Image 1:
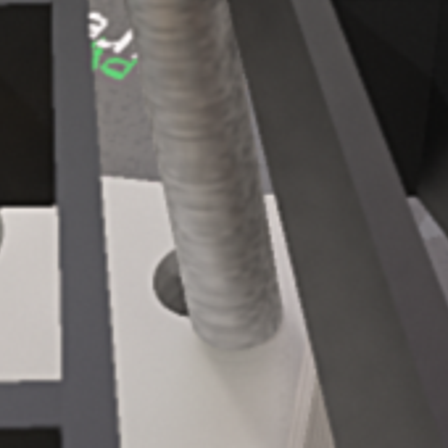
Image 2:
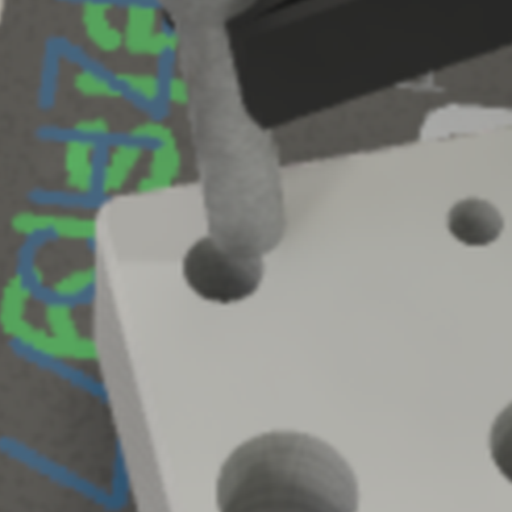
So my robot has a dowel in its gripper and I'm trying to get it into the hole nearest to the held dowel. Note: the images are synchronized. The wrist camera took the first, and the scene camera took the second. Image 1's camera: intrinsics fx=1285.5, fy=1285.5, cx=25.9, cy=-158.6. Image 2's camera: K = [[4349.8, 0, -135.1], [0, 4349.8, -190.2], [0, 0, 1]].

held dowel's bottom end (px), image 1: (236, 314)
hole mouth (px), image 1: (198, 278)
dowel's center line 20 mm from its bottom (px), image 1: (205, 150)
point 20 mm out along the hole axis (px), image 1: (169, 137)
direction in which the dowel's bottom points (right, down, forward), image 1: [0.21, 0.89, 0.40]
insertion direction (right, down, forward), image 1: [0.20, 0.83, 0.51]
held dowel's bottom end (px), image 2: (247, 223)
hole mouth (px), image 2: (223, 268)
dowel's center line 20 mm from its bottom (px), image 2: (234, 139)
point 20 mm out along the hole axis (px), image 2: (228, 173)
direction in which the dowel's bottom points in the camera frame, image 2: [0.14, 0.55, 0.82]
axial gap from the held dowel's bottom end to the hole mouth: 0.7 mm
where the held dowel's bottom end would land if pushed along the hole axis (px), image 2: (246, 227)
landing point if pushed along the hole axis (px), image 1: (237, 318)

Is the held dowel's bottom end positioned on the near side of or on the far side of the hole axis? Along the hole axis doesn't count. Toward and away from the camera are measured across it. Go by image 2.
far side

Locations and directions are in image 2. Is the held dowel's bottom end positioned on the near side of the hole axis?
no

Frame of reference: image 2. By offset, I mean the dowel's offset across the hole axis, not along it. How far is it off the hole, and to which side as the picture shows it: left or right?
2.4 mm to the right

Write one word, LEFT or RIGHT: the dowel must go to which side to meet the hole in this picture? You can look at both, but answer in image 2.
LEFT

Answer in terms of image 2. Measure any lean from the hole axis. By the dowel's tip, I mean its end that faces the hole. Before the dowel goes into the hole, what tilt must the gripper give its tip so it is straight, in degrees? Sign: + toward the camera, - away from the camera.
+4°

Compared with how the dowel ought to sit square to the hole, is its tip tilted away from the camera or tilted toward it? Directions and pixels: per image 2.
Away from the camera

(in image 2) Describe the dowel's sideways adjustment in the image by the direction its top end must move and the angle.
Right, 6°

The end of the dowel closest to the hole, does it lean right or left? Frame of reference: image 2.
It leans right.

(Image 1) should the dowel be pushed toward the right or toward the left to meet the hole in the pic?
toward the left

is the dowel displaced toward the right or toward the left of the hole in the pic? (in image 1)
toward the right
